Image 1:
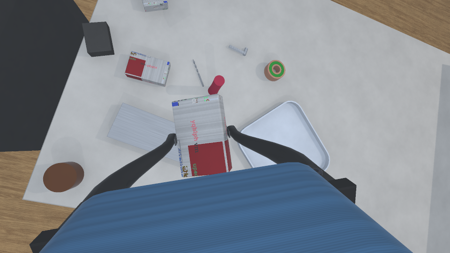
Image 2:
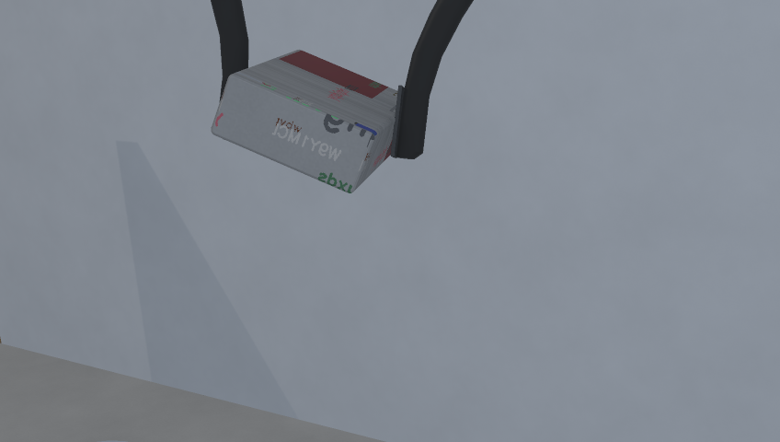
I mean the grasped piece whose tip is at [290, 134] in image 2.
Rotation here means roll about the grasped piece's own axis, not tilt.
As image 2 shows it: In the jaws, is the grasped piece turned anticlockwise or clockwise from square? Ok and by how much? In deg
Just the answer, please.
clockwise, 18°
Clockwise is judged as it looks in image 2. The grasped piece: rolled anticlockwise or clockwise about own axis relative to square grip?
clockwise
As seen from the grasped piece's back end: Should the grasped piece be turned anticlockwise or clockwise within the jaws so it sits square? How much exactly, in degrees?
clockwise, 18°
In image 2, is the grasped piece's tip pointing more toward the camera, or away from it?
toward
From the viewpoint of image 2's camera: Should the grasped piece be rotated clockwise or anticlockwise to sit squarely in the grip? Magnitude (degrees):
anticlockwise, 18°
